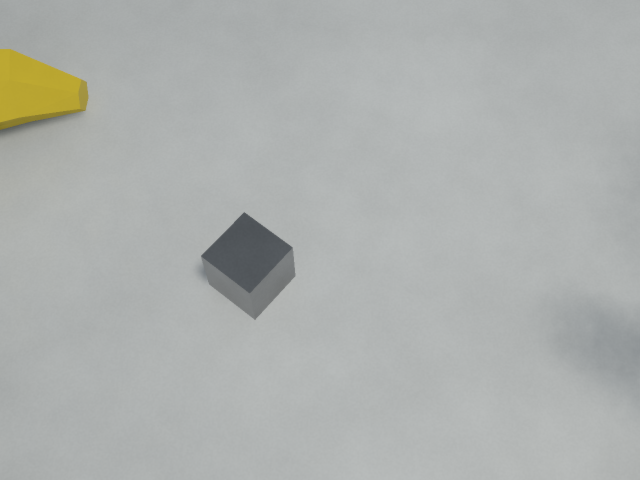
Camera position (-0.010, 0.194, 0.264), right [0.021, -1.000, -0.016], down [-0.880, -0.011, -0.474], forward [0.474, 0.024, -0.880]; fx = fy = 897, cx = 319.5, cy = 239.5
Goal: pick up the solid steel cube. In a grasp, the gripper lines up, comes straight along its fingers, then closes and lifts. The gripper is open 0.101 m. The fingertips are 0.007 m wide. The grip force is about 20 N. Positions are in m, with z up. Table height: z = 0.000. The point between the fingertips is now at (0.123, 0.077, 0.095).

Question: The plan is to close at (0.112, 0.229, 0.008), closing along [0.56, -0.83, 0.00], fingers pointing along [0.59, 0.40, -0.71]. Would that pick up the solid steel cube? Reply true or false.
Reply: true
